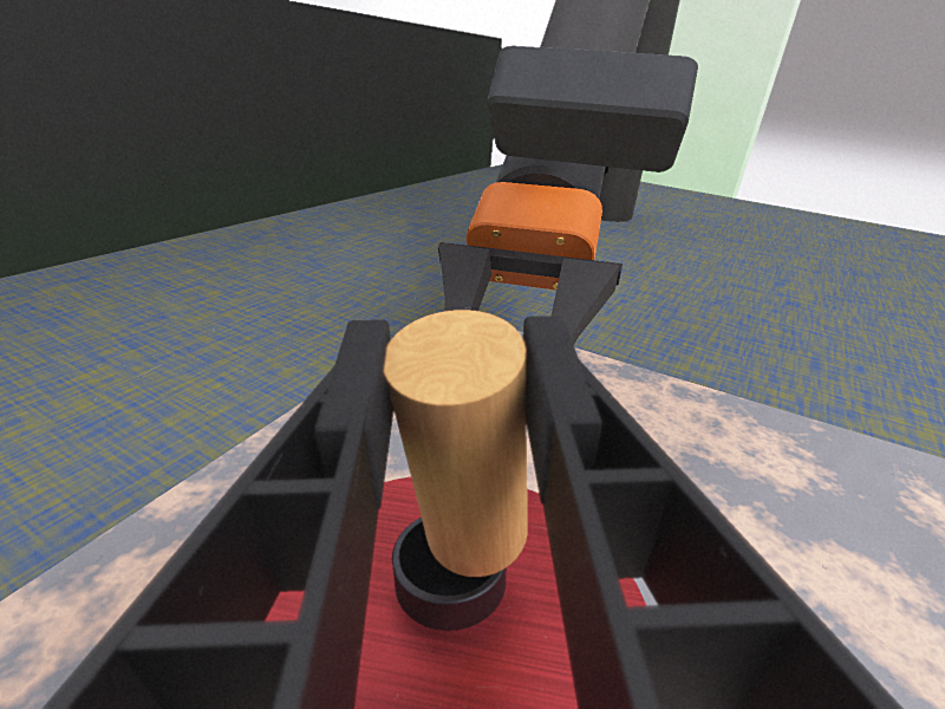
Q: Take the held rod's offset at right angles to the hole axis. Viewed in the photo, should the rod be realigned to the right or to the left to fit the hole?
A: Left

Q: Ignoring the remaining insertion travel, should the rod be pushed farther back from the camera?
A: No.

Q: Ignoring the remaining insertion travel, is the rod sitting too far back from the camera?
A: Yes.

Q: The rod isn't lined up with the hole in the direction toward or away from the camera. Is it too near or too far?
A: Too far

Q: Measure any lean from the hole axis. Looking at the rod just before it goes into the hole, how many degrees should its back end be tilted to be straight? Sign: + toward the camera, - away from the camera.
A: -13°

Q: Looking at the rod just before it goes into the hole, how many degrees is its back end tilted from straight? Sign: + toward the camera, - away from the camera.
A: +13°

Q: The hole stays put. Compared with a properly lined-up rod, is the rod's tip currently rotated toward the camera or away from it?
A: The tip is rotated 13° away from the camera.

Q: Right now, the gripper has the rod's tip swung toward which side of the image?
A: Right

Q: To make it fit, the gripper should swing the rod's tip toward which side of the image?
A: Left
